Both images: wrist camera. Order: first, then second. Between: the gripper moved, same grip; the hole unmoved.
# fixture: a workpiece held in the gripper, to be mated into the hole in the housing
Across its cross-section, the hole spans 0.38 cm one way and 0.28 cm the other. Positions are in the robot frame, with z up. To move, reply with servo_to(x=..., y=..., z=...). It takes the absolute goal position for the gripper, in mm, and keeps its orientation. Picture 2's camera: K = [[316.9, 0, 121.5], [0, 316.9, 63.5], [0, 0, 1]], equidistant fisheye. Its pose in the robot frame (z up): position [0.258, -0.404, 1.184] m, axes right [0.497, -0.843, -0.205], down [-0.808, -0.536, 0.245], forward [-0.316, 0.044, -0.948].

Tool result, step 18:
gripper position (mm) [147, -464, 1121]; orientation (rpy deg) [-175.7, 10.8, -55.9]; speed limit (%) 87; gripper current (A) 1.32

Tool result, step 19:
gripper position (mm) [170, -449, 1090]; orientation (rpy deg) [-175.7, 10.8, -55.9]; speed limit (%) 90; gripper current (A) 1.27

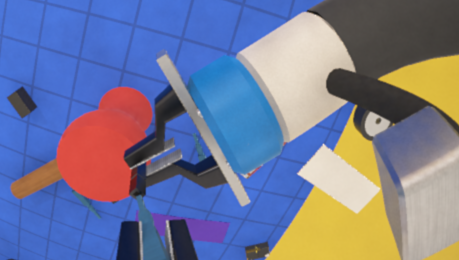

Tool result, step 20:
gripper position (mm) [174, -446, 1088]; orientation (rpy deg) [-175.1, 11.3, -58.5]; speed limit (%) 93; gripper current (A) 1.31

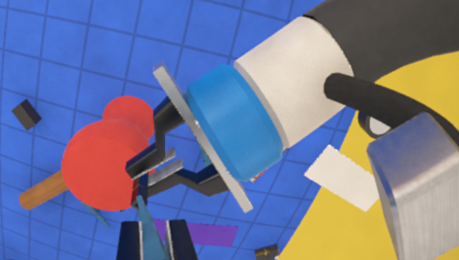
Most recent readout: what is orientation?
[-175.1, 11.3, -58.5]
